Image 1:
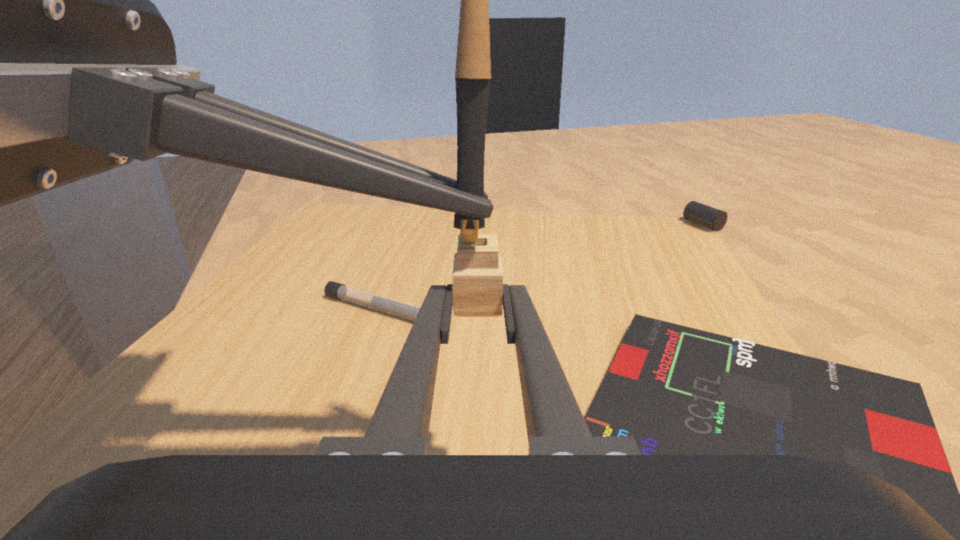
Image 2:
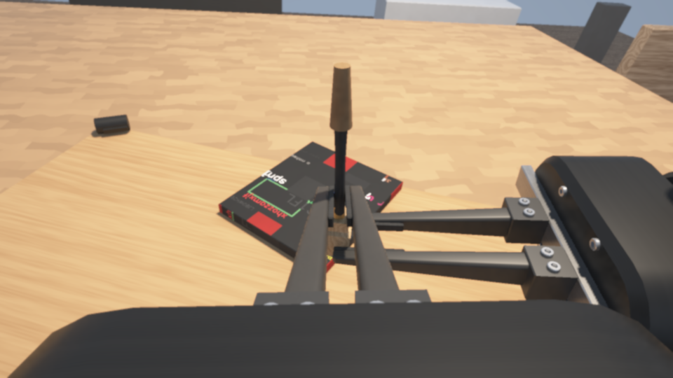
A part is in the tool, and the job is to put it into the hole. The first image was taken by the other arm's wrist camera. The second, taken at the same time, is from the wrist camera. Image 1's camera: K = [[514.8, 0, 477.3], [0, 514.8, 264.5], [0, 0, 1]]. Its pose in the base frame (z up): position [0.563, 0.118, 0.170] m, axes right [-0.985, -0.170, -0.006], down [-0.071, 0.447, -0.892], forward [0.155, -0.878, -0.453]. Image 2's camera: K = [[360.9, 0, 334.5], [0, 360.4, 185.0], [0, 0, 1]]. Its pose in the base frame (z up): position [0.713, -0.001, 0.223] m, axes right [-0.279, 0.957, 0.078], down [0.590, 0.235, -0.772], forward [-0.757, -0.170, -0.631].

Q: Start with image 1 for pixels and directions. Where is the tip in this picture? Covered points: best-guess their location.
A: (468, 242)
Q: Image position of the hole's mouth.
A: (477, 241)
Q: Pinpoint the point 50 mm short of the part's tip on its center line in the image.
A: (472, 71)
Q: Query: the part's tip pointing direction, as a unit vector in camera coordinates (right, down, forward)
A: [-0.03, 0.92, 0.38]
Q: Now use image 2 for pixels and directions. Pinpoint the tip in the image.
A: (339, 217)
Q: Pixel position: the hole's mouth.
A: (337, 213)
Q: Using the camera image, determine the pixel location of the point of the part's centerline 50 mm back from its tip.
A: (341, 122)
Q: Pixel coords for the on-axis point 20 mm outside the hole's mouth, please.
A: (340, 180)
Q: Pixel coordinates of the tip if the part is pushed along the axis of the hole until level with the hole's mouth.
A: (339, 217)
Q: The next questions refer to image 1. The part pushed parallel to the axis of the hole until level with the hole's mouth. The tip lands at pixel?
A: (468, 243)
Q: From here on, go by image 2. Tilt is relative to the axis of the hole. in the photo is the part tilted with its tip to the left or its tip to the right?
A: right
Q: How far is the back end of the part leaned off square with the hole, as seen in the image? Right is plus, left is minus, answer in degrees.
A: -4°
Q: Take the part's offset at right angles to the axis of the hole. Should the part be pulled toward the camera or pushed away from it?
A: pushed
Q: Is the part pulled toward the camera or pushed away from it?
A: pulled
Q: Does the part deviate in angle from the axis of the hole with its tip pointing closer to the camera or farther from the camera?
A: Closer
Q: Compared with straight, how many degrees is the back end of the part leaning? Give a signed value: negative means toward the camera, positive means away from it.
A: +2°
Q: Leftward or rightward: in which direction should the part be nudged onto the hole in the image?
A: Leftward
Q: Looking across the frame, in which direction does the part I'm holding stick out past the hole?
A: To the right.
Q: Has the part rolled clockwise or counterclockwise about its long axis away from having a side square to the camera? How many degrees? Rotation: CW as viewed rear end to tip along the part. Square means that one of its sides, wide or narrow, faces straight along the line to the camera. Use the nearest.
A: Can't tell exactly from this view: probably between 17° clockwise and 15° counterclockwise. A closer look or another angle would help.
